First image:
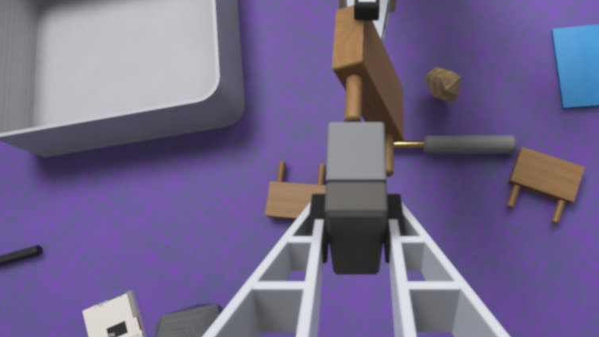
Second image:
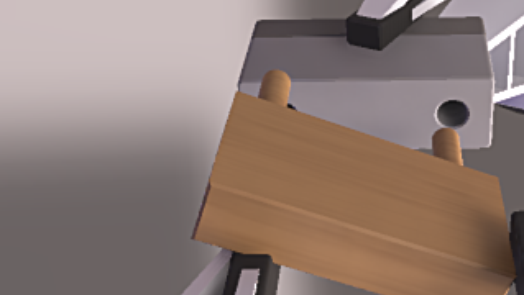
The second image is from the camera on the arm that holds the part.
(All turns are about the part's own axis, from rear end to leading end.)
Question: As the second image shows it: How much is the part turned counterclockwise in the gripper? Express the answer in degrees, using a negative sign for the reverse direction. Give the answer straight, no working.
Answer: -22.0

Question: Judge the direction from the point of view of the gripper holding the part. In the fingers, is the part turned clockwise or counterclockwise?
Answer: clockwise

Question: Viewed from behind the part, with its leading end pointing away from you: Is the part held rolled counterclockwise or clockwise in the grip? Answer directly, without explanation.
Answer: clockwise

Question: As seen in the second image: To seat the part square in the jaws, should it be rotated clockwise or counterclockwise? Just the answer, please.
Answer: counterclockwise
